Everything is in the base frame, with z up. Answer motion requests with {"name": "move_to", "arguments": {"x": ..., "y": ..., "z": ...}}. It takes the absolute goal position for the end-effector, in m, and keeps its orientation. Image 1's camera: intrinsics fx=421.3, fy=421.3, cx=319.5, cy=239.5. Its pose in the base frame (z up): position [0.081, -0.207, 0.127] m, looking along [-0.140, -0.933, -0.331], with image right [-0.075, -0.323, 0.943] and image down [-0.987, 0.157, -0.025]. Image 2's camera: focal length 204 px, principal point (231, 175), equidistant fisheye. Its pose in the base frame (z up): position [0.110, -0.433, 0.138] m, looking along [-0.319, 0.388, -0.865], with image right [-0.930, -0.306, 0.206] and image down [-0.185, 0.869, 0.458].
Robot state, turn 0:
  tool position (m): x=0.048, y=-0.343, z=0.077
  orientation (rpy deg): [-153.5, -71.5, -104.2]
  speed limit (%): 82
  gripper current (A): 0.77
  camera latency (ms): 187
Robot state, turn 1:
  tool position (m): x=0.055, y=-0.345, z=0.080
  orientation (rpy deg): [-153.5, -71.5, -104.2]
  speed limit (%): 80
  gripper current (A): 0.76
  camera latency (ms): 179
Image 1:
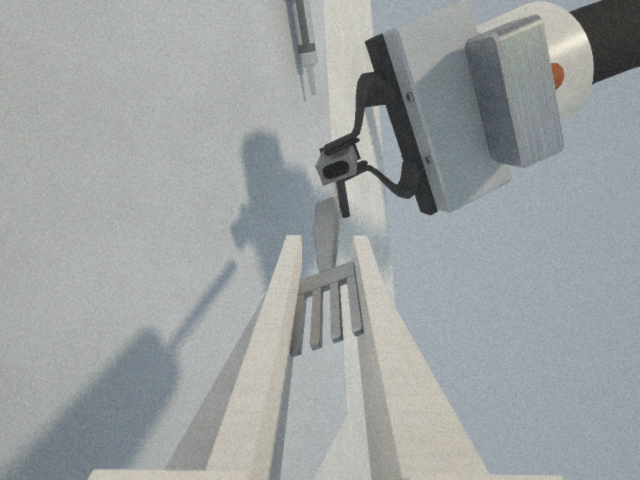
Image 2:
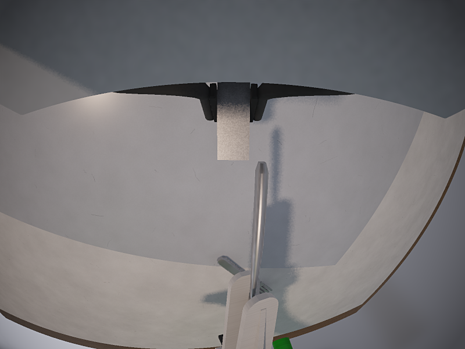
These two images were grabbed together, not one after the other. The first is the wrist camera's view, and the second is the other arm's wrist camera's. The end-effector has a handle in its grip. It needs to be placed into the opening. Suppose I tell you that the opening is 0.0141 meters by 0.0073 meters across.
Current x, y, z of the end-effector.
x=0.055, y=-0.345, z=0.080
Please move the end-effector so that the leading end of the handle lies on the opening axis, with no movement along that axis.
{"name": "move_to", "arguments": {"x": 0.069, "y": -0.342, "z": 0.086}}
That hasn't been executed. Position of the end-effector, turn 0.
x=0.048, y=-0.343, z=0.077
